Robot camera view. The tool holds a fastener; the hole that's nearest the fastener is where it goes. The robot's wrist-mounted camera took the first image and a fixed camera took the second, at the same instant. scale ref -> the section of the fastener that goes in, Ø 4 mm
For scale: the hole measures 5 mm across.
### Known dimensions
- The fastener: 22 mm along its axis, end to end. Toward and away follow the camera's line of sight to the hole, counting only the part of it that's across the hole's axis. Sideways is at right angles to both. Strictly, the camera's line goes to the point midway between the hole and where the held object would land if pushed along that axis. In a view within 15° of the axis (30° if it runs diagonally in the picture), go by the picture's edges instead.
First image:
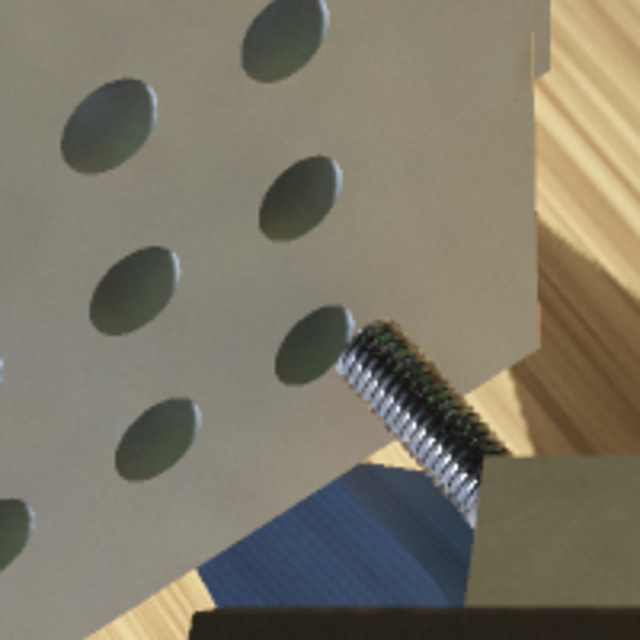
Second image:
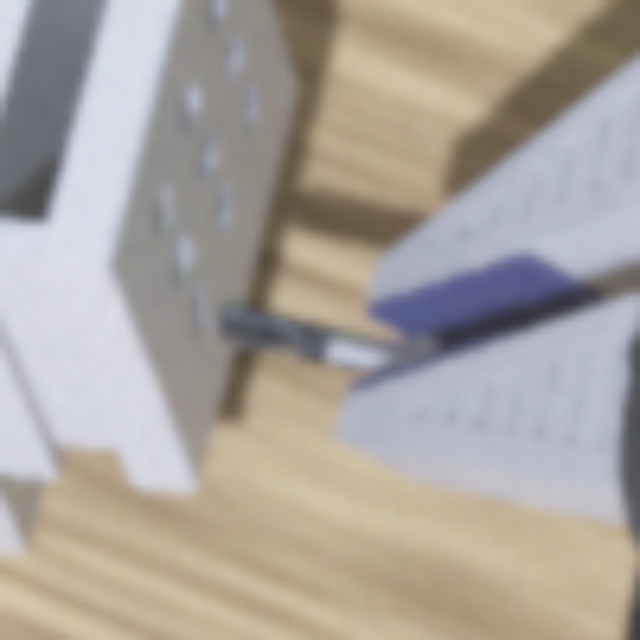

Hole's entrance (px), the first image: (314, 345)
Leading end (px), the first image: (366, 346)
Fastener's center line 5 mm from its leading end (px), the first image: (424, 412)
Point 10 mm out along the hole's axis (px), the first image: (432, 462)
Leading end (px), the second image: (221, 320)
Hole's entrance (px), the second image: (198, 309)
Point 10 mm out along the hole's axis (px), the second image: (305, 319)
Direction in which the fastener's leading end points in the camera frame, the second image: [-0.97, -0.20, 0.15]
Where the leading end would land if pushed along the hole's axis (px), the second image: (202, 318)
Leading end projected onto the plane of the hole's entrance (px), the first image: (345, 326)
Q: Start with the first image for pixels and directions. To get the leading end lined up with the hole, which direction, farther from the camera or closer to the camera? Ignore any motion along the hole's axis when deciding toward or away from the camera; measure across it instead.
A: Closer
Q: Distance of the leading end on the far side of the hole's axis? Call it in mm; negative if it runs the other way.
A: 1
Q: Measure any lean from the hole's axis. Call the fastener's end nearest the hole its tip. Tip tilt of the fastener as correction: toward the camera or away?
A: As correction, the tip should be tilted 7° away from the camera.
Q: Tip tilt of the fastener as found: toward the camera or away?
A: As found, the tip is tilted 7° toward the camera.
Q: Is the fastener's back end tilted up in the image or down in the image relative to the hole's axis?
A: Down
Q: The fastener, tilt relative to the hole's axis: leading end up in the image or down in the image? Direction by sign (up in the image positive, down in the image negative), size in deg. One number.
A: 4
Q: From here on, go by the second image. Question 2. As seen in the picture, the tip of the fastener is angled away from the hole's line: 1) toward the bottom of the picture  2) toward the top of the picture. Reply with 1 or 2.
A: 2
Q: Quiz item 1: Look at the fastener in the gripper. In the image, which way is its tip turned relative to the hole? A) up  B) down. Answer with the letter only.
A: A
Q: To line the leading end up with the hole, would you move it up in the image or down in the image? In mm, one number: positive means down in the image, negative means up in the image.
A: -1
